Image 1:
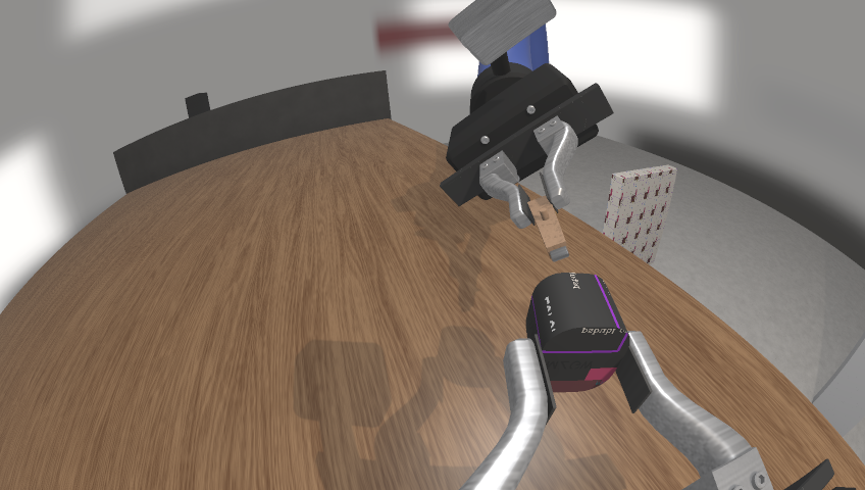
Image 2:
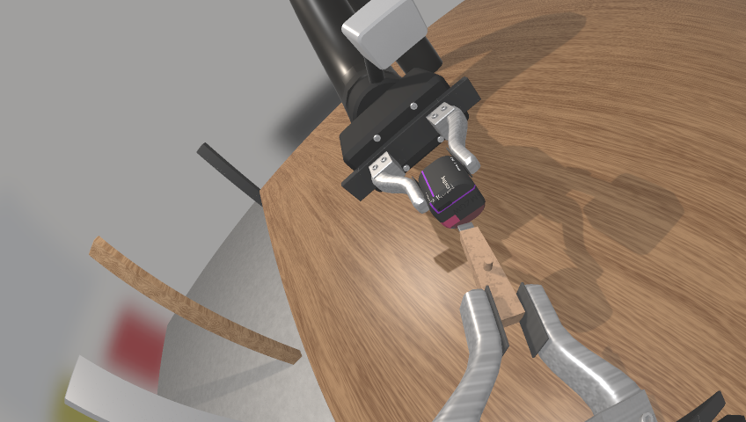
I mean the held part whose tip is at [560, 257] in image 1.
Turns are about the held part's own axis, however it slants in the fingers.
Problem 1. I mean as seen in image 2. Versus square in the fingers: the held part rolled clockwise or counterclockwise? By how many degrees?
12° counterclockwise

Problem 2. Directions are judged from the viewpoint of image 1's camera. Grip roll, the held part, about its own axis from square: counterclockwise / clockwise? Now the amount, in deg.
12° clockwise

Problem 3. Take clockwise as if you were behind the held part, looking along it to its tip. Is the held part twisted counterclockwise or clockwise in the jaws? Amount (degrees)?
12° counterclockwise
